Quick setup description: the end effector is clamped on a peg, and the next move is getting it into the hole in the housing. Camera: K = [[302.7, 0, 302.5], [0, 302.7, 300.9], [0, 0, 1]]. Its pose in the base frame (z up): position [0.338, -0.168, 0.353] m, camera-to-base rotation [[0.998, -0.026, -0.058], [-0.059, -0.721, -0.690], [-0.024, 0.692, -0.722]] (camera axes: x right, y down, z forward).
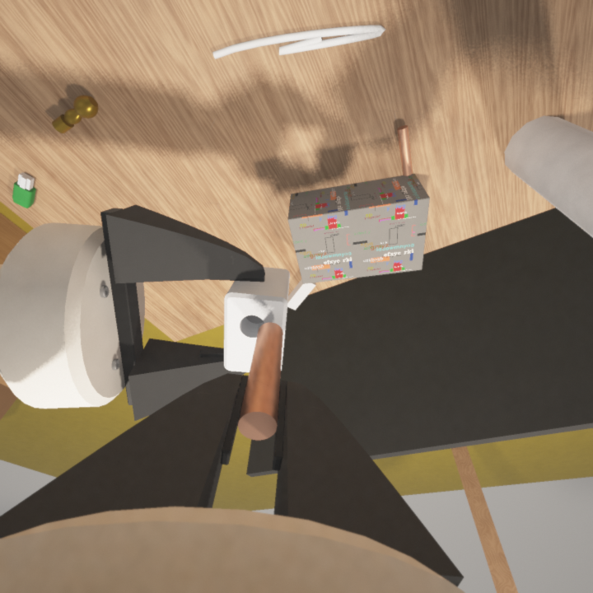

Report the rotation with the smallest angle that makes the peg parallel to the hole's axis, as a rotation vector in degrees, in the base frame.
[-2, 0, 0]
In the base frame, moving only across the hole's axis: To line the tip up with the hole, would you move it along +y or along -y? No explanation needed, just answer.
+y
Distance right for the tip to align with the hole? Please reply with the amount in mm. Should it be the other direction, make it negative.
-8.1
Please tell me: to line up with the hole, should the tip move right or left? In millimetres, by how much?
left, 8.1 mm
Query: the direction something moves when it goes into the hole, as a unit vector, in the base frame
[-0.06, -0.36, -0.93]
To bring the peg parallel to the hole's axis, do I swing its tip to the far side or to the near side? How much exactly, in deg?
far side, 2°
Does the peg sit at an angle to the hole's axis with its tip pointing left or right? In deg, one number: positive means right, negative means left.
-1
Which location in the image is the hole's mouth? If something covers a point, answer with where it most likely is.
x=252, y=326
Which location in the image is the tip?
x=270, y=333
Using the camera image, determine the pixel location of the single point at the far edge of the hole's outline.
x=249, y=337
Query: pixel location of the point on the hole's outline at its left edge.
x=239, y=323
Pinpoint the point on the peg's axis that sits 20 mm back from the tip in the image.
x=266, y=362
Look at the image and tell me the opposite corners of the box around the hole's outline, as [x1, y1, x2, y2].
[239, 315, 265, 337]
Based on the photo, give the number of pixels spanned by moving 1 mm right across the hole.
2.4
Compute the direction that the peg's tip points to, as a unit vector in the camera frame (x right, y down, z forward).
[-0.03, -0.42, 0.91]
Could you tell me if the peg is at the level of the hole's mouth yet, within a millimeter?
no
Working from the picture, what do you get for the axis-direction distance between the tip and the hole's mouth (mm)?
3.8 mm
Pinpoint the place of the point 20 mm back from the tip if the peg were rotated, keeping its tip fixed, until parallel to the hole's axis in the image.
x=265, y=360
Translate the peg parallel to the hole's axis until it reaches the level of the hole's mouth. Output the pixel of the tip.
x=271, y=329
